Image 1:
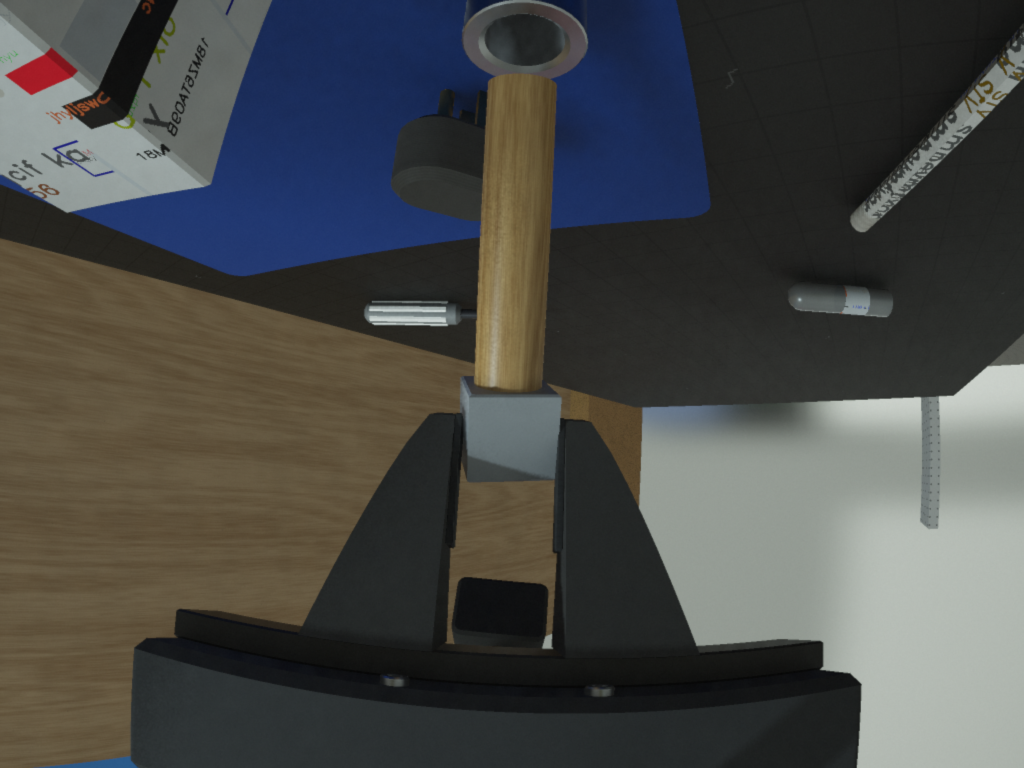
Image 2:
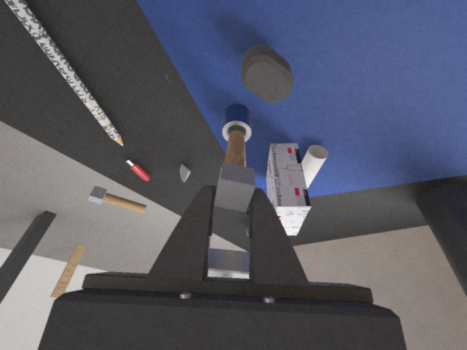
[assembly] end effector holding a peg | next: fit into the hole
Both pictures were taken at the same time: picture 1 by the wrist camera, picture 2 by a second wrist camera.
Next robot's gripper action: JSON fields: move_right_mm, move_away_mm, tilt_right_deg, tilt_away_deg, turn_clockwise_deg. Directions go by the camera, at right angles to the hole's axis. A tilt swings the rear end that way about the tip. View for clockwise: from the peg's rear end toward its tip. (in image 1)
{"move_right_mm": 0.0, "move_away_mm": -2.6, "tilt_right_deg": 0, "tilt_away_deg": -21, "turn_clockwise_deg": 0}
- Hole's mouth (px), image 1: [524, 44]
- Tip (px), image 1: [522, 84]
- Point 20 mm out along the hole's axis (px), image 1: [520, 116]
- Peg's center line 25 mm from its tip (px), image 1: [517, 198]
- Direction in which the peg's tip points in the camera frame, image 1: [0.05, -0.98, -0.21]
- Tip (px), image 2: [236, 138]
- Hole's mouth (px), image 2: [236, 133]
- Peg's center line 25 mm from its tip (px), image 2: [235, 150]
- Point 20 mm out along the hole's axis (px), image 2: [235, 148]
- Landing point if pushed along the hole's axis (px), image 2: [236, 131]
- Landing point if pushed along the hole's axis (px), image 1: [524, 52]
